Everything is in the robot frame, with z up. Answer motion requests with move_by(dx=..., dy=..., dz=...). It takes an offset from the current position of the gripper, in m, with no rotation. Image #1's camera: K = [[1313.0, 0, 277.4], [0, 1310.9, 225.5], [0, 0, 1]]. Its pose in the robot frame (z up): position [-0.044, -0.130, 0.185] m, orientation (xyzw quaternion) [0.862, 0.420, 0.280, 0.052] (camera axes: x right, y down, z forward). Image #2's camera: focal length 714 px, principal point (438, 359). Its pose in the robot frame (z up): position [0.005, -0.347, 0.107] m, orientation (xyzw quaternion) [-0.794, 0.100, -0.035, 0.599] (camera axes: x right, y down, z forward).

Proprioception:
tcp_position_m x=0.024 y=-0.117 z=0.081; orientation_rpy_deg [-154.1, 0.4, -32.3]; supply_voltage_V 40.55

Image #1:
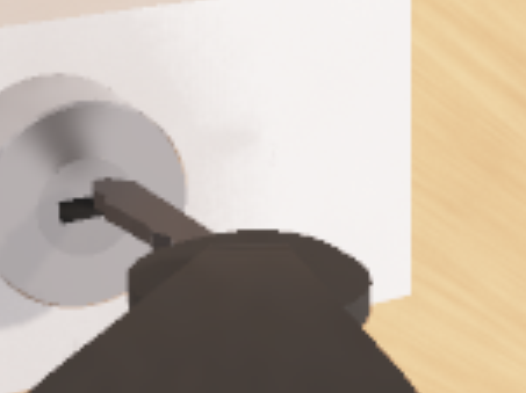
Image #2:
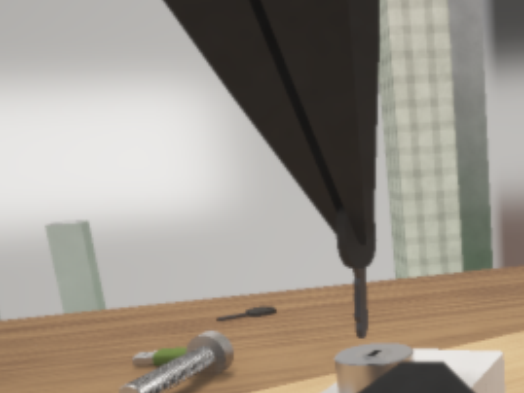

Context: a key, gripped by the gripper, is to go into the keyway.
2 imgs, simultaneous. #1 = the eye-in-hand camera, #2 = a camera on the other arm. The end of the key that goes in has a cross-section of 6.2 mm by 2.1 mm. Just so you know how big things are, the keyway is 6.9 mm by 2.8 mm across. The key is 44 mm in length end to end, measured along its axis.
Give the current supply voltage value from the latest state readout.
40.55 V

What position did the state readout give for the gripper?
x=0.024 y=-0.117 z=0.081
